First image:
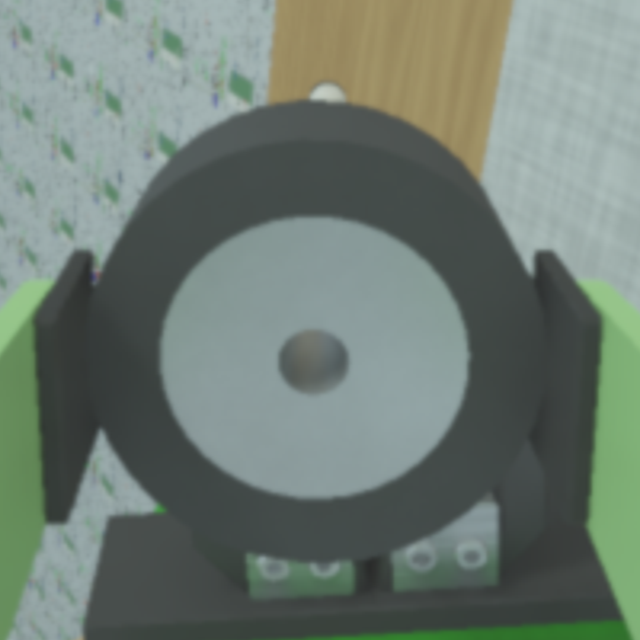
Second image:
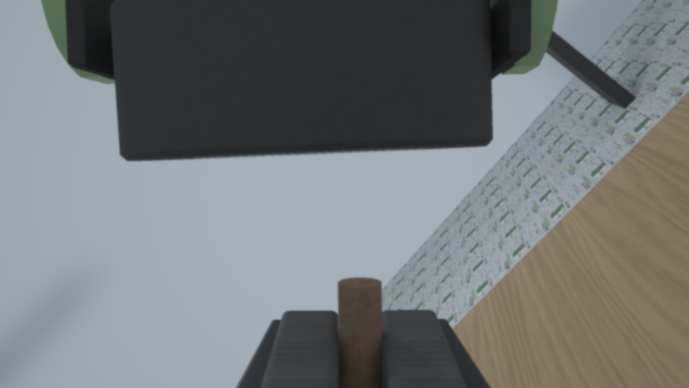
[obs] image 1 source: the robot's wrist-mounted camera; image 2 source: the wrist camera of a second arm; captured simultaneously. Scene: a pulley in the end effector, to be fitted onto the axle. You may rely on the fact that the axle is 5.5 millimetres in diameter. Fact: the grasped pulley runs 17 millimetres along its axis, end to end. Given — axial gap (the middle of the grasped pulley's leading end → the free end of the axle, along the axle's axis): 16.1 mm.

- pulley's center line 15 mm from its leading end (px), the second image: (305, 41)
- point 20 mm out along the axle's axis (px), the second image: (358, 121)
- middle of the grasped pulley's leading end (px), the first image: (314, 288)
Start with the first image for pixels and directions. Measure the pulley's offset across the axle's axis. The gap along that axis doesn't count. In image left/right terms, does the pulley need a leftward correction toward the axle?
No
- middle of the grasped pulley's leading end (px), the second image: (310, 154)
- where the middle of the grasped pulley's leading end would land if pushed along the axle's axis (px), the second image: (311, 271)
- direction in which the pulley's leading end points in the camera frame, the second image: [0.04, 1.00, 0.06]
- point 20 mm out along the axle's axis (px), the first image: (372, 347)
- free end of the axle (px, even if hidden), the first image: (359, 275)
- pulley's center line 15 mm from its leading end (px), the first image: (313, 351)
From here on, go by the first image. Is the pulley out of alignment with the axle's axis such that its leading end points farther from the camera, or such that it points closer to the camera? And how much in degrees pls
0°
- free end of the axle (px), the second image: (359, 282)
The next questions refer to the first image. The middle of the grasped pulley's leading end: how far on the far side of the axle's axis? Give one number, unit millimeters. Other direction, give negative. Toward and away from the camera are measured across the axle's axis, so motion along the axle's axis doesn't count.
-6.5
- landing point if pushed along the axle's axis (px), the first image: (310, 237)
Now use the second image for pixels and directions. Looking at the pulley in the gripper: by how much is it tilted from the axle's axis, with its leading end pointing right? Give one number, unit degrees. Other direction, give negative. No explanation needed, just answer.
2
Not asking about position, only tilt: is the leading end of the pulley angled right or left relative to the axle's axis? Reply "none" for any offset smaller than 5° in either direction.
none
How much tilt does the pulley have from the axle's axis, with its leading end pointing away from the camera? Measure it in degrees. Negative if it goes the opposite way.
0
